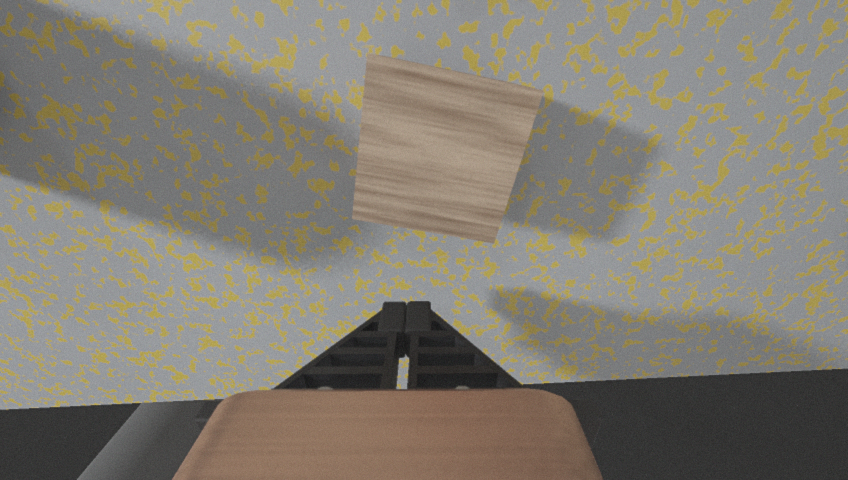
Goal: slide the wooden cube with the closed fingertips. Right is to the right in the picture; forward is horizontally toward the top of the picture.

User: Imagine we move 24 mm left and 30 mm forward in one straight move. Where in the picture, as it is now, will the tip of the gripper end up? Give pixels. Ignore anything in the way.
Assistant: (337, 248)

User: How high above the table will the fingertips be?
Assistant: 35 mm

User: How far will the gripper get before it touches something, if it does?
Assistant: All the way

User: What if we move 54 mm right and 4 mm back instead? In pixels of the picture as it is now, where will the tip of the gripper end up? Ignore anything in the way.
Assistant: (542, 324)

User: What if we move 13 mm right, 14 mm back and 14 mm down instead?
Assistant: (437, 317)

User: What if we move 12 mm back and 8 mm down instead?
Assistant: (409, 323)

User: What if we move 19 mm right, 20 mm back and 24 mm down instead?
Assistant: (450, 313)

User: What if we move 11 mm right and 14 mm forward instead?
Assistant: (436, 286)
